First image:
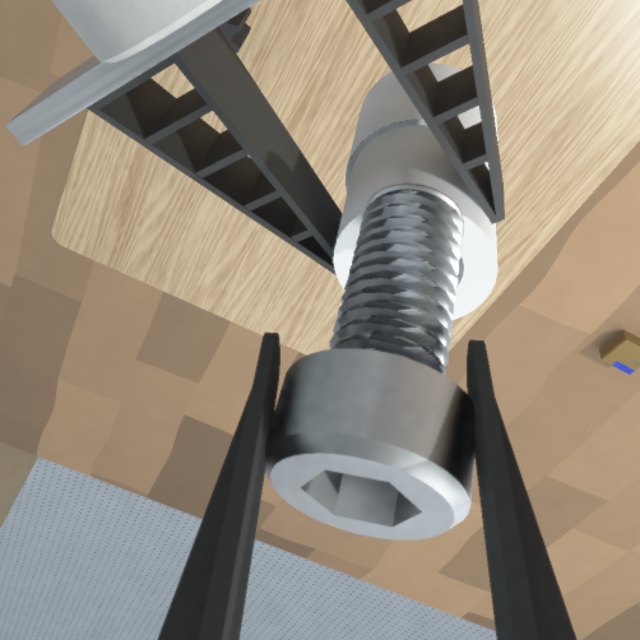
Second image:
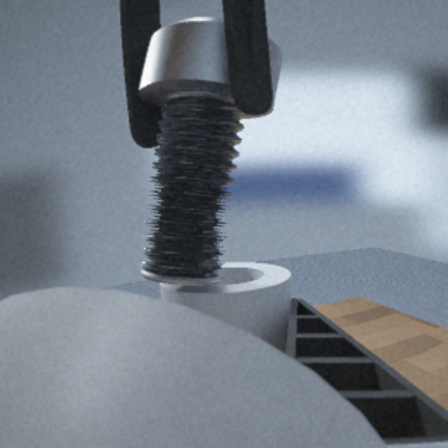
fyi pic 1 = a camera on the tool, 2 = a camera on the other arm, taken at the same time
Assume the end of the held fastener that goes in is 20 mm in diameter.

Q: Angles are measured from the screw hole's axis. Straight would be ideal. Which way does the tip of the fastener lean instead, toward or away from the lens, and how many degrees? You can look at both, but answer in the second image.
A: Toward the lens, 4°
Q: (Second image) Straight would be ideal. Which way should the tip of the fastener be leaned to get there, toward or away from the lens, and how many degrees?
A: Away from the lens, 4°
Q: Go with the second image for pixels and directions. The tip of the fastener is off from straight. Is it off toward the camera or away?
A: toward
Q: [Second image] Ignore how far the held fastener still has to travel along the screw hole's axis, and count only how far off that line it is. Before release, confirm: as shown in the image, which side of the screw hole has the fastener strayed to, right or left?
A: Left
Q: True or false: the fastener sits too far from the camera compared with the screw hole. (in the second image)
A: False
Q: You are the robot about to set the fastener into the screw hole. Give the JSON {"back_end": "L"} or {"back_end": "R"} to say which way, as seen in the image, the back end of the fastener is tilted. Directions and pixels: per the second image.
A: {"back_end": "R"}
